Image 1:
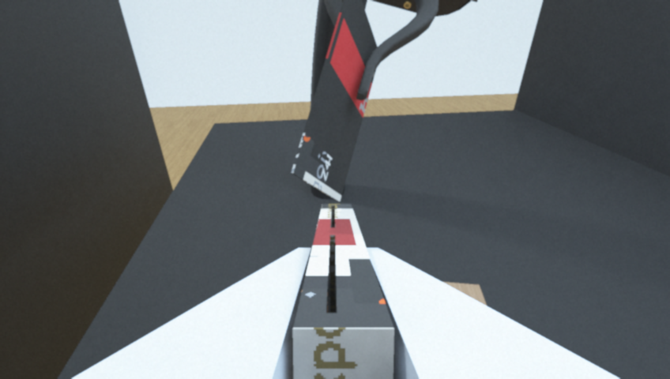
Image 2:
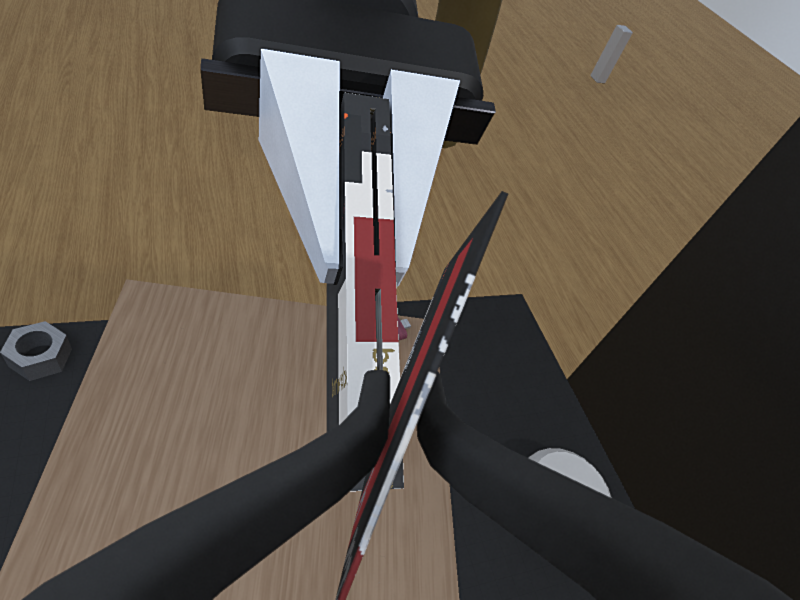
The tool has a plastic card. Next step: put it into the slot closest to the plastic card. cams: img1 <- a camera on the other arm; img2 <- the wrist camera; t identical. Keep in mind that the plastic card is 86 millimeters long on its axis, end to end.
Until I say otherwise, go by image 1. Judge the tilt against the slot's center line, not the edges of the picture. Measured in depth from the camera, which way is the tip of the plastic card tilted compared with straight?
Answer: Toward the camera
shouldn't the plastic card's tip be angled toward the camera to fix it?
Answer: no
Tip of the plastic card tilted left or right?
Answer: Left
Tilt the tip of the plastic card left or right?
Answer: Right
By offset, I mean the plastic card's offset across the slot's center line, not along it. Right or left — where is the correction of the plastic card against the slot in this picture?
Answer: Right
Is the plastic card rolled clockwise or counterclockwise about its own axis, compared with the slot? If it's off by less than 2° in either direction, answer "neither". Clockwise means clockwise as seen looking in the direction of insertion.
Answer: clockwise
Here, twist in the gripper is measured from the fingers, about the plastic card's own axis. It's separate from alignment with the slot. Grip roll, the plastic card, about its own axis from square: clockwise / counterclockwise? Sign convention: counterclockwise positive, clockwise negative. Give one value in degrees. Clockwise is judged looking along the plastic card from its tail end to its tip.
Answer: -22
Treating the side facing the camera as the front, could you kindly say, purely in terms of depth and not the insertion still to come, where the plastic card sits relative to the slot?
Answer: In front of it
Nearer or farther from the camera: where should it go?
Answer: farther
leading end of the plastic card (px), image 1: (319, 190)
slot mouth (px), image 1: (333, 214)
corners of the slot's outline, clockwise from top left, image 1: (331, 205), (334, 205), (335, 227), (330, 227)
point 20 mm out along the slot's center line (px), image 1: (333, 171)
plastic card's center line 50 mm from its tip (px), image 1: (348, 88)
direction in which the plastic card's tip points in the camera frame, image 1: [-0.27, 0.95, -0.14]
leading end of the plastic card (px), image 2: (410, 357)
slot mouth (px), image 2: (380, 375)
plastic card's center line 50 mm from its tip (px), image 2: (414, 373)
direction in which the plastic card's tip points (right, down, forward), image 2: [0.01, 0.04, 1.00]
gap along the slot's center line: 11.7 mm
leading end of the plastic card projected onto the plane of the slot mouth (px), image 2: (399, 364)
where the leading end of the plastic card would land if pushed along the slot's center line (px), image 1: (319, 215)
